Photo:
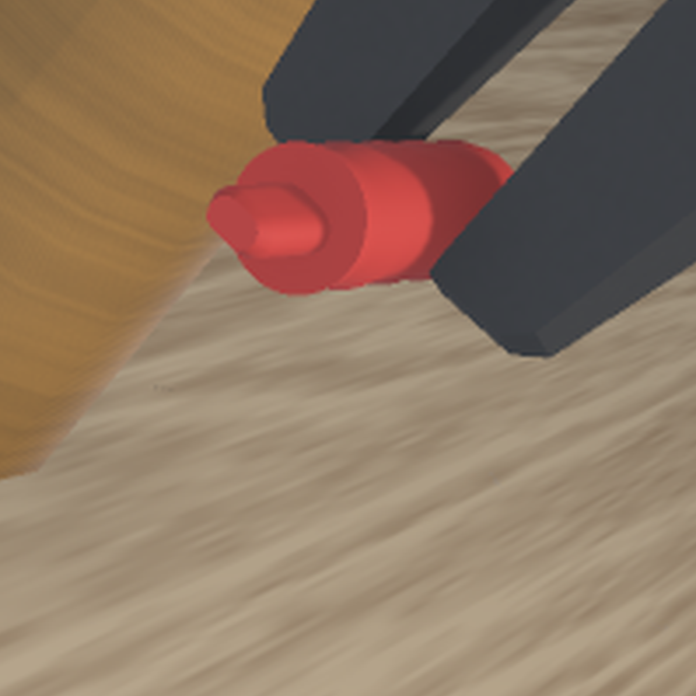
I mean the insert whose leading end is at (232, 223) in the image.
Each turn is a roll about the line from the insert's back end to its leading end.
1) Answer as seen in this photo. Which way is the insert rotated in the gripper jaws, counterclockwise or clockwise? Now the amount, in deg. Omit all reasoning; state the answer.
Clockwise, 4°
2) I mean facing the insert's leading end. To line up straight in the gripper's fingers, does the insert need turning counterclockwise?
Yes
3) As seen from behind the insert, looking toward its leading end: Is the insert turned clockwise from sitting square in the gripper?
No
